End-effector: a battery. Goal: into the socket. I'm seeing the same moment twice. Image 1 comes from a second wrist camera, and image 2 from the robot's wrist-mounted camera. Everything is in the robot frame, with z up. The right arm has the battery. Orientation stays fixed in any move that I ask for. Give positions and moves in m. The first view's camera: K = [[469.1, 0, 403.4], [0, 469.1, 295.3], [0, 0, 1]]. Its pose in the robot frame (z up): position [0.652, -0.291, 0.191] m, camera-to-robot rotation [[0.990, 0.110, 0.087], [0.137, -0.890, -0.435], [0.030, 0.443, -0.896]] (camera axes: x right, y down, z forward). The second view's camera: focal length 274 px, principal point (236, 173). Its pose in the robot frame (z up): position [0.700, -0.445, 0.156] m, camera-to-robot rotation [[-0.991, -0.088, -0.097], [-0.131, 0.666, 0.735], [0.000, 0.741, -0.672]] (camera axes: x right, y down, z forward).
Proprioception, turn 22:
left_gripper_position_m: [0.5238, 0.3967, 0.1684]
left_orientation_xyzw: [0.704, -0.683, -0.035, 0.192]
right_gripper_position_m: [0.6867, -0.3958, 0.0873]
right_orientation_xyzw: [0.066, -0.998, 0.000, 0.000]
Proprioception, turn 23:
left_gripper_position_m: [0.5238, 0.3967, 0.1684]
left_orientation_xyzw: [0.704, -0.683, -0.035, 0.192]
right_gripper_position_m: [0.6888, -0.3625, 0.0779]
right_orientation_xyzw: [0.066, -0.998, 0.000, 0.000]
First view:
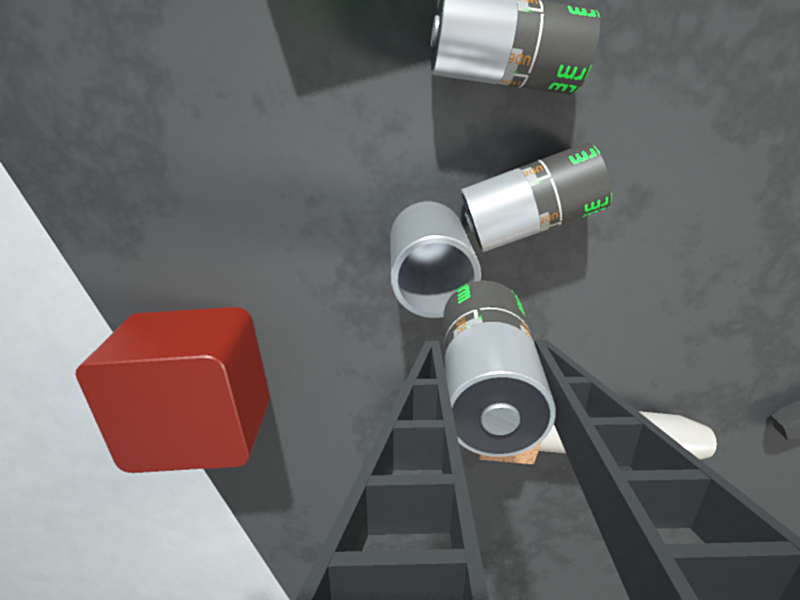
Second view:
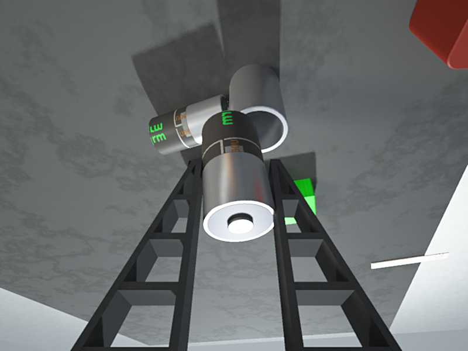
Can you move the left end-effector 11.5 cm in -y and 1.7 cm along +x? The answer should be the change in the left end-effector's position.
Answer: [0.0170, -0.1150, 0.0000]
